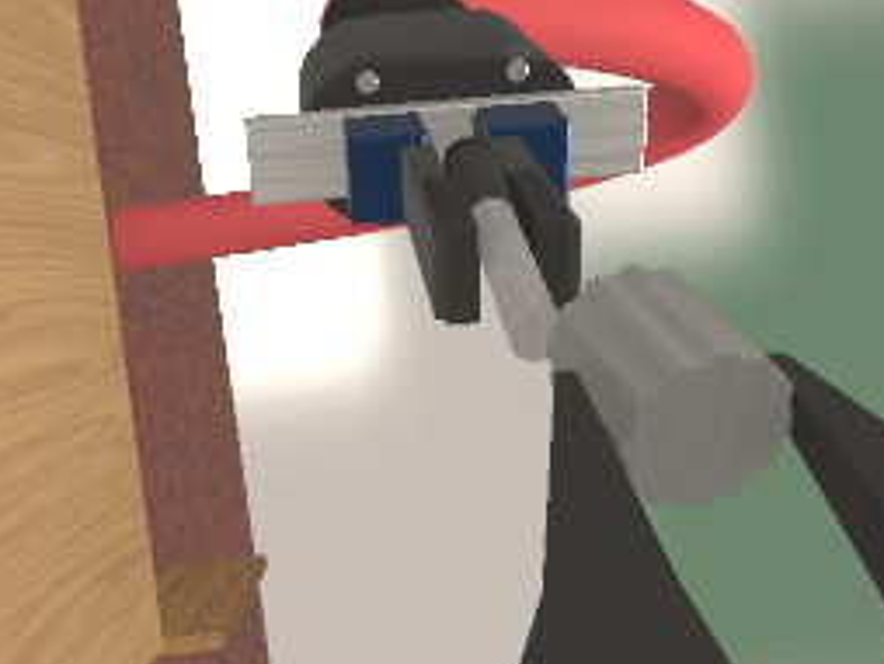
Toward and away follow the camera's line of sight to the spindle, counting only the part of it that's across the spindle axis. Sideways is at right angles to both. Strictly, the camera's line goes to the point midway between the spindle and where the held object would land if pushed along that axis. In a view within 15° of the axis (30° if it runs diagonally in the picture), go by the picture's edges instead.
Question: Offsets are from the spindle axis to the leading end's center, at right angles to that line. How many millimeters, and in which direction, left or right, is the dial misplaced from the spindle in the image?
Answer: 11 mm, right
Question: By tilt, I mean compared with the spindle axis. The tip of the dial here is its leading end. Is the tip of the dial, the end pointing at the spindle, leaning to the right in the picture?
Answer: No
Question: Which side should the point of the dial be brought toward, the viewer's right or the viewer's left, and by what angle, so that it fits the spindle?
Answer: The viewer's right, 10°
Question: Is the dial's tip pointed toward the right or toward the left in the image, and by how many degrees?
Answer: Toward the left, 10°
